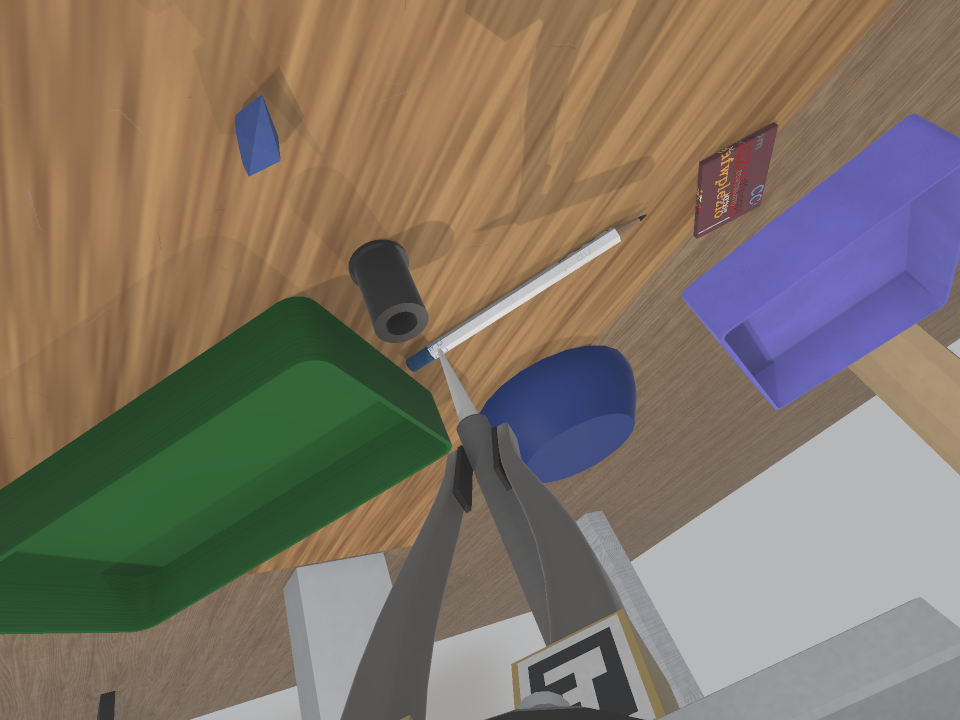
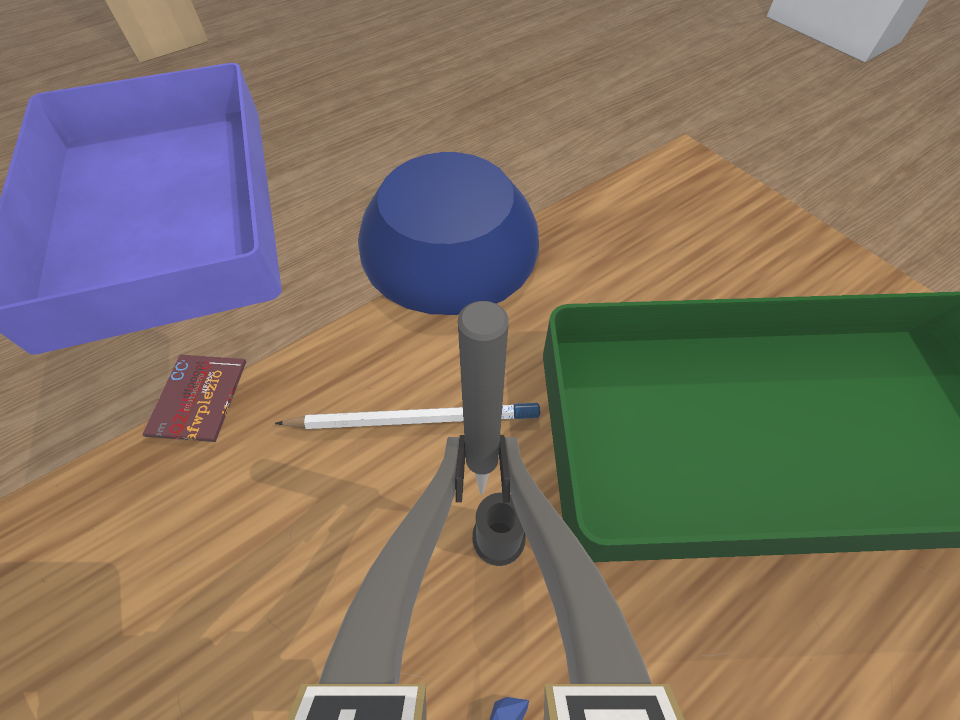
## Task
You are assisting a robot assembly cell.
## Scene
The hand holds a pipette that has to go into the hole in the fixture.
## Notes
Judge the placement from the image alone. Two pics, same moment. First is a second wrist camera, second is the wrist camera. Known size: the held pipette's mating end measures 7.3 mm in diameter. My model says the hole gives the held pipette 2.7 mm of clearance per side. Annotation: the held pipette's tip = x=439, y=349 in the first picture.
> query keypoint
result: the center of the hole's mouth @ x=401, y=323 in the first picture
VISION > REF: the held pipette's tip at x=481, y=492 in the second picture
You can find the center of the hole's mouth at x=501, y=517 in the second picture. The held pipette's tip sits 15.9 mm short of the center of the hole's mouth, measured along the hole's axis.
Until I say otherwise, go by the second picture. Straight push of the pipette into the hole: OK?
Not yet. Tilt the pipette's rear end 2.0° toward the viewer, pivoting on its leading end. Move the pipette 9 mm to the right and 5 mm toward the viewer. Then guide it straight in.
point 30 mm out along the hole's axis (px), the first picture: x=425, y=382
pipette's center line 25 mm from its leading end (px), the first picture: x=462, y=402
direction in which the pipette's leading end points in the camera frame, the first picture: [-0.37, -0.76, 0.54]
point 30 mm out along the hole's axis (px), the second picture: x=503, y=496
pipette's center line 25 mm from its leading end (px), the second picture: x=481, y=469
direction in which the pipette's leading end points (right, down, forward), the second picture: [0.00, 0.56, 0.83]
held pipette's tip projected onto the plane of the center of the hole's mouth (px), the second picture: x=481, y=504
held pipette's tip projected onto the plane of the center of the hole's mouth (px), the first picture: x=426, y=320
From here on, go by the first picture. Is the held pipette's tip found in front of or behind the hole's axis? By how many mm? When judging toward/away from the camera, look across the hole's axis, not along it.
behind, 4 mm
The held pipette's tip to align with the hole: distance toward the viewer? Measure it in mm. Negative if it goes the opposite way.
4
